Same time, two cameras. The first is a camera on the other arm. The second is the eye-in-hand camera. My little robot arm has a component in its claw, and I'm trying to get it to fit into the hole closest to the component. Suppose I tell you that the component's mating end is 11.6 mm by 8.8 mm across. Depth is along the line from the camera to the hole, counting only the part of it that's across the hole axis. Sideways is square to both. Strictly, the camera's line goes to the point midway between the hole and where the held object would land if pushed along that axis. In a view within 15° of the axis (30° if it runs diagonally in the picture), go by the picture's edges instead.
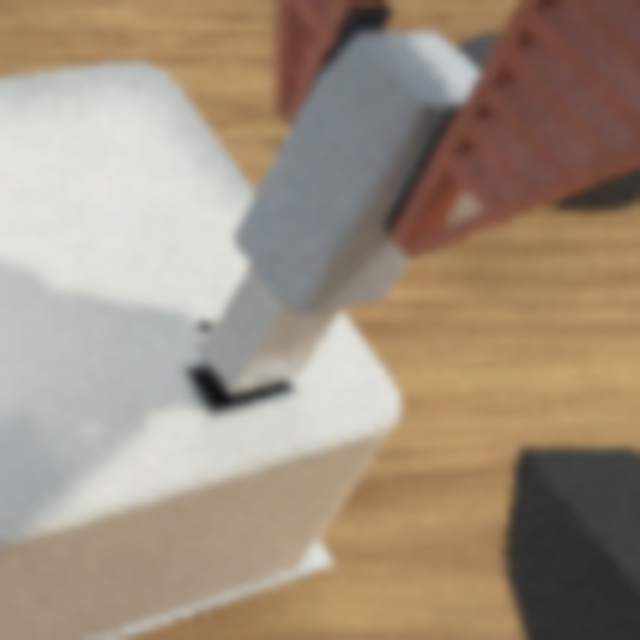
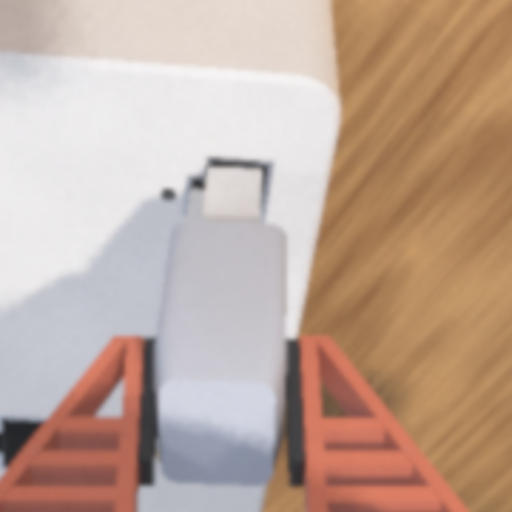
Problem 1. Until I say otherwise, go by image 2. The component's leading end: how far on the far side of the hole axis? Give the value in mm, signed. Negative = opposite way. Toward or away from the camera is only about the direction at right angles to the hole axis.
-0.7

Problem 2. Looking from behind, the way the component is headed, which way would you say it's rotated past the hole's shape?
Counterclockwise.

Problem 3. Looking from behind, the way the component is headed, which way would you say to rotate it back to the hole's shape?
Clockwise.

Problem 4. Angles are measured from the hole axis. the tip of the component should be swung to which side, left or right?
left

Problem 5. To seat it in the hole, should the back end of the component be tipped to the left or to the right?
right

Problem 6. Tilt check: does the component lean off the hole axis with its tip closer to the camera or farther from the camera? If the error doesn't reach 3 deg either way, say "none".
Farther

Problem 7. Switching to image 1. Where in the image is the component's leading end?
(250, 365)

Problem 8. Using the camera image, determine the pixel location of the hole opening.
(239, 380)

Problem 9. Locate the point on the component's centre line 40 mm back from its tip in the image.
(418, 86)

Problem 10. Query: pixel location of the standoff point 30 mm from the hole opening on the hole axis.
(331, 198)

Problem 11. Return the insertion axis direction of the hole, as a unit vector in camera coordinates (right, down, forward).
[-0.26, 0.64, 0.73]

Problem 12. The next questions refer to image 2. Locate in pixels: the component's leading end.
(234, 206)

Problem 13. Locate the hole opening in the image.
(235, 198)

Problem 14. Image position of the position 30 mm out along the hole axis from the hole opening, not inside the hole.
(236, 381)

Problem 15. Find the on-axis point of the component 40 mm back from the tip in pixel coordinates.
(218, 419)

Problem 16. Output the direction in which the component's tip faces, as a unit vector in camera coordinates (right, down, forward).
[0.05, -0.54, 0.84]

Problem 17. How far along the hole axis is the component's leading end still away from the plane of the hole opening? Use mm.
2.3 mm

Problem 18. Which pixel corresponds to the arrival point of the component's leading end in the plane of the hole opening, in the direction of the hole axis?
(234, 194)

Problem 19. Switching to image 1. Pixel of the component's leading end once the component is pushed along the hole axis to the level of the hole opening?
(243, 377)

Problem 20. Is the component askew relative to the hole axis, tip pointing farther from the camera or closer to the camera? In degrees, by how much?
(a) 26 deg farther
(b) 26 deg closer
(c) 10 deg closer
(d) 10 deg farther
c

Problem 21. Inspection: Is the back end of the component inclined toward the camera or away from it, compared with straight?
The back end is inclined 10° away from the camera.
